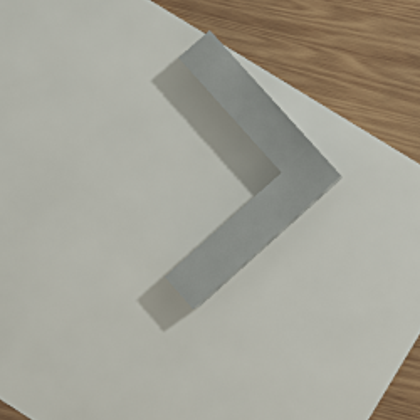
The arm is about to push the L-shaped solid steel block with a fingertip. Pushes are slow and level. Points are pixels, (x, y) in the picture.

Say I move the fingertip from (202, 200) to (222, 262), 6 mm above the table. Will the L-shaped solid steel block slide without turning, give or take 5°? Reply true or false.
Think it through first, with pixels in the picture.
In the picture, it goes mostly down.
The center of mass is at (252, 170).
The push's line passes left of the center of mass.
Pushing down, left of the center of mass, turns it counterclockwise.
Answer: false
